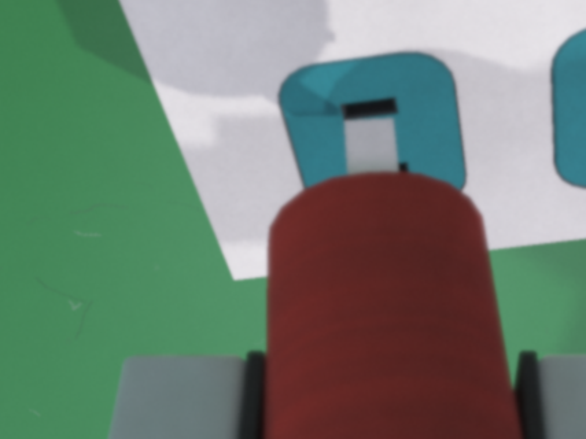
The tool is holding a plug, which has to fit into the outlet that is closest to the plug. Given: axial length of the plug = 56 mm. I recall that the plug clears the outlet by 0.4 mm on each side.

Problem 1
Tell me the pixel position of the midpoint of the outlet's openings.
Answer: (376,141)

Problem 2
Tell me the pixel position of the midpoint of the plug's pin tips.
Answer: (369,157)

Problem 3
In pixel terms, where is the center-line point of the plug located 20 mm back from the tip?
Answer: (378,269)

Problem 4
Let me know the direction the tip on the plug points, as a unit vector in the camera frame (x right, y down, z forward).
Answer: [-0.07, -0.76, 0.64]

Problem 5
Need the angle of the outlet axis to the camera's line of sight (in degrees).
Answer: 43

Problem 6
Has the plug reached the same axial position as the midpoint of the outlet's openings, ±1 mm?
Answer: No

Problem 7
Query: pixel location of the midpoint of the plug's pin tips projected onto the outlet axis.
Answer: (377,189)

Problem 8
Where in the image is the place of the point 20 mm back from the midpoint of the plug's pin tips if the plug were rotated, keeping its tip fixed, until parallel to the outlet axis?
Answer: (372,269)

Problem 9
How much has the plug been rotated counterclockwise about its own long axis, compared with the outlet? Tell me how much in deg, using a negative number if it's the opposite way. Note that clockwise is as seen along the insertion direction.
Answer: -8

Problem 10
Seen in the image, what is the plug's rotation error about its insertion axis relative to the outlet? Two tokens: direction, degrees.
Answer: clockwise 8

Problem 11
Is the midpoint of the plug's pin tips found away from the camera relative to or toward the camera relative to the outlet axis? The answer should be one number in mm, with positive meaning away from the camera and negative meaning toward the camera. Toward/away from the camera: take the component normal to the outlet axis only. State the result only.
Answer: -6.1

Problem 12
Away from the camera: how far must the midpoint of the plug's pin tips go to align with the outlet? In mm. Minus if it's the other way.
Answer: +6.1

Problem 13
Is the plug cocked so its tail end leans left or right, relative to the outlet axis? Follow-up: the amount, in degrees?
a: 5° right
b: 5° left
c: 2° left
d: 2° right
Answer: d

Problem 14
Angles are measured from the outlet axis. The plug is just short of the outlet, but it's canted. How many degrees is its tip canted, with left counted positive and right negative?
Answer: +2°

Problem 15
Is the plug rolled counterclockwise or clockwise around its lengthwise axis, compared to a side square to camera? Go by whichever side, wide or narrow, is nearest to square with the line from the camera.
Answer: Clockwise
